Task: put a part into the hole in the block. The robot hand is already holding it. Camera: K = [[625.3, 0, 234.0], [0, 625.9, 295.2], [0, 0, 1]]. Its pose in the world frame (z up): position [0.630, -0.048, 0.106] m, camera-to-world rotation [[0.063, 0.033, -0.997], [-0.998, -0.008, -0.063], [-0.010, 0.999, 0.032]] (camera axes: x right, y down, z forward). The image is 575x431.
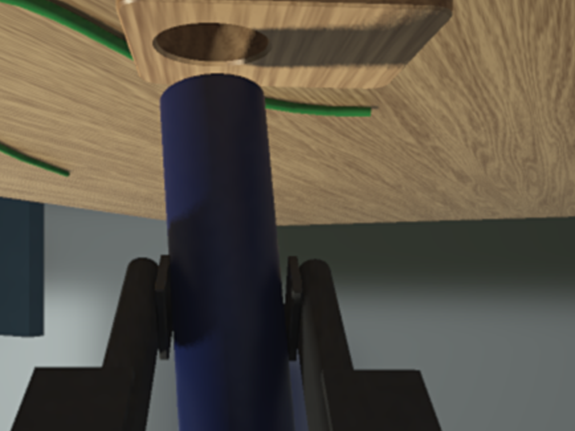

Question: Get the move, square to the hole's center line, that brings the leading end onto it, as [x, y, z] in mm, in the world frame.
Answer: [-0.5, 0.1, 0.0]

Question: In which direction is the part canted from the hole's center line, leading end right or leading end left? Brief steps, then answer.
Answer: Leading end at (212, 101)
50 mm back along its center line: (226, 288)
If it were straight, that would be at (210, 293)
The difference has a component of 15.2 px right
At about 3.92 px/mm, that's 15.2 / 3.92 = 3.9 mm
Its back end leans asin(3.9 / 50) = 4° that way, so its leading end points left
Final answer: left

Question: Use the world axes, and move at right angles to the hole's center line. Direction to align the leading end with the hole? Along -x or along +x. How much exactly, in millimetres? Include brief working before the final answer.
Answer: Move right ≈ -0.1 mm, along [0.02, -1.00, 0.00]
Move to the far side ≈ 0.5 mm, along [-1.00, -0.02, 0.00]
x: -0.1 × 0.02 + 0.5 × -1.0 = -0.5 mm
Final answer: -x, 0.5 mm

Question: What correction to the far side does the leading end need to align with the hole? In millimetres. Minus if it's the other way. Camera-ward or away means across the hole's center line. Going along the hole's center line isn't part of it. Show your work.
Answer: Leading end at (212, 101), hole at (212, 46)
Gap along the axis ≈ 14.3 mm
Pushed straight in, it lands at (212, 45)
Its miss has a component of 0.7 px to the near side
Scale that way ≈ 1.4 px/mm
Offset = 0.7 / 1.4 = 0.5 mm
Final answer: 0.5

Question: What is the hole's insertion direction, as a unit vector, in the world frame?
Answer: [0.00, 0.00, -1.00]

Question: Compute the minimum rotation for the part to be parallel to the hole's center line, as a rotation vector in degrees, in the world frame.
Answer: [-4, -13, 0]

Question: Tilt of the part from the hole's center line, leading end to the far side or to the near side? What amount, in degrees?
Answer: far side, 13°

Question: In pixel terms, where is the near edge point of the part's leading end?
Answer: (211, 73)

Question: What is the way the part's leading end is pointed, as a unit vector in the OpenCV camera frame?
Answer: [-0.08, -0.98, 0.19]

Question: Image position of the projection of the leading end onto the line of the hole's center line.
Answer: (212, 102)
